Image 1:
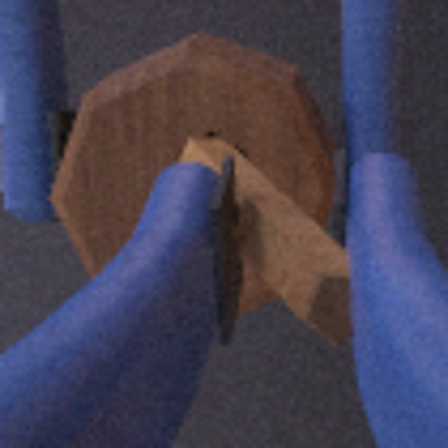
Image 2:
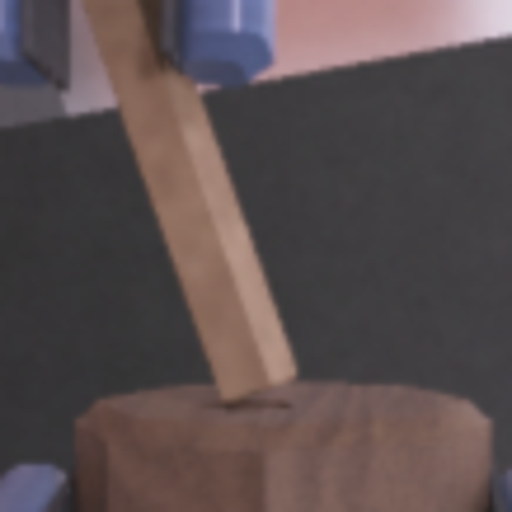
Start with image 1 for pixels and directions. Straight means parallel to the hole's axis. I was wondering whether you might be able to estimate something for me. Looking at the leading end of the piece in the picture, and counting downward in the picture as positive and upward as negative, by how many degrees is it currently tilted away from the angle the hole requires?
-2°

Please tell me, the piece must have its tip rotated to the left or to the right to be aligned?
To the right.

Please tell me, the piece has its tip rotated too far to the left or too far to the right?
Too far to the left.

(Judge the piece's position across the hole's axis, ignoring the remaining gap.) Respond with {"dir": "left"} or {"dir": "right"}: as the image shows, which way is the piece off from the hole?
{"dir": "left"}

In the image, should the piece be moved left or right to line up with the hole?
Right

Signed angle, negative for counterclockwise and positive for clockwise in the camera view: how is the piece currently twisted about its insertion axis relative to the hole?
-27°

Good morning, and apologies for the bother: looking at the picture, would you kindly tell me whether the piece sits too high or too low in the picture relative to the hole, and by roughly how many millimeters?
Too high, by 0.9 mm

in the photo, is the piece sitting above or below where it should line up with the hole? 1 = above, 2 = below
1
